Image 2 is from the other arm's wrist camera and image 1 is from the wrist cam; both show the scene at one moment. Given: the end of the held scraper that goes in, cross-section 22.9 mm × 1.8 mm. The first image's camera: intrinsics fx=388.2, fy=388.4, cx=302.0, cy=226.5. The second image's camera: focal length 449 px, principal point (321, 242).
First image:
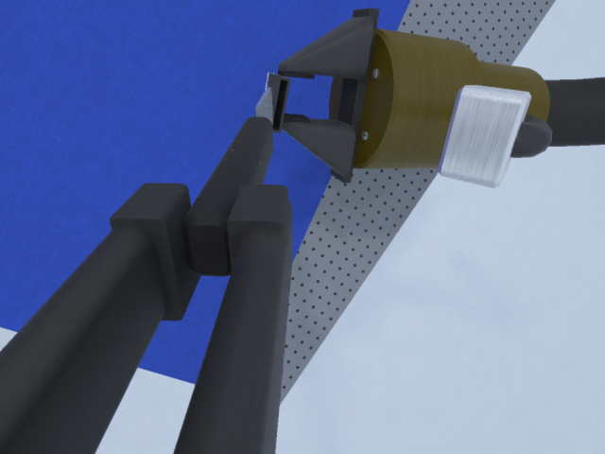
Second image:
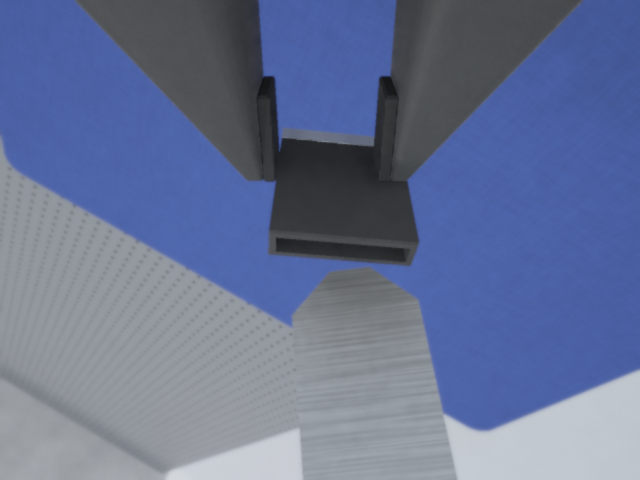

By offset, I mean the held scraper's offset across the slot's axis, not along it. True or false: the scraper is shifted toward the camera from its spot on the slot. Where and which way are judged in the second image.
False

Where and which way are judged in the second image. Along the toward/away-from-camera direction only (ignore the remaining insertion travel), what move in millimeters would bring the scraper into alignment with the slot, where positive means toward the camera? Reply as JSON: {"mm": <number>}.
{"mm": 4.4}

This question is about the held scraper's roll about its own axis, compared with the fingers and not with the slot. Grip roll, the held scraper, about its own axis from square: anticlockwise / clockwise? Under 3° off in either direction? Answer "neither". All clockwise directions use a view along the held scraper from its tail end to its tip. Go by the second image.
neither

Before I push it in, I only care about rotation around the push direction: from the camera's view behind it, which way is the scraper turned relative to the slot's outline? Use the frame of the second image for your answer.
Counterclockwise

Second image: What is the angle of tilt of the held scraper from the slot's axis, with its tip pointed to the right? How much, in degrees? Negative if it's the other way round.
-5

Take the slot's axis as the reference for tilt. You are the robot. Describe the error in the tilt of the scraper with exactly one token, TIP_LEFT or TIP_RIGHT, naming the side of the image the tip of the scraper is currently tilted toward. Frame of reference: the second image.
TIP_LEFT

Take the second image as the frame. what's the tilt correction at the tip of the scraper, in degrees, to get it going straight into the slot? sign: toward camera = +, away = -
-15°

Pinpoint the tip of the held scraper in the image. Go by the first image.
(271, 108)

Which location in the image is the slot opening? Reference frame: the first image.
(279, 105)

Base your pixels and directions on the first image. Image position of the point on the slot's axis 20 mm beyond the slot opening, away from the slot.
(287, 111)

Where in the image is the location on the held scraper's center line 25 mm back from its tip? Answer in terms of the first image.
(266, 120)

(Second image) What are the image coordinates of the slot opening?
(342, 250)

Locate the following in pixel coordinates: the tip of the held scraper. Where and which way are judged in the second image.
(349, 270)

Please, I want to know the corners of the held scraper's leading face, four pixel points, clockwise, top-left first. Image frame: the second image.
(329, 271), (369, 266), (369, 268), (329, 273)

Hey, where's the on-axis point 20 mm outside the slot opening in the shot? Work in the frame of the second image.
(345, 343)

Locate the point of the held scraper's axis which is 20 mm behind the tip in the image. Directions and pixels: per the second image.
(364, 375)

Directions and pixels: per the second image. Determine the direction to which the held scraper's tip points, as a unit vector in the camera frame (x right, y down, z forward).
[-0.09, -0.86, 0.51]

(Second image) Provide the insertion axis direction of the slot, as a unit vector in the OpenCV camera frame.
[0.01, -0.71, 0.70]

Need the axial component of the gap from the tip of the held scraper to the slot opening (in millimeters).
1.1

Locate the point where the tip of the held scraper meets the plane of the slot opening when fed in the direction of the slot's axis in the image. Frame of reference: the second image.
(349, 265)

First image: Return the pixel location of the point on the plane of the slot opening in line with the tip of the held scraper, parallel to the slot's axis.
(271, 107)

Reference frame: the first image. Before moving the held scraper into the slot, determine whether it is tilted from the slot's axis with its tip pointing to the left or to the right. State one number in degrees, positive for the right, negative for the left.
+15

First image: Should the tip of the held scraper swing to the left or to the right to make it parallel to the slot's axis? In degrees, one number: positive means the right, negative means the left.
-15

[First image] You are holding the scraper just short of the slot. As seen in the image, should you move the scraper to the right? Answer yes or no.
Yes

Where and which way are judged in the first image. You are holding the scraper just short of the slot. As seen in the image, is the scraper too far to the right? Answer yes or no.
No
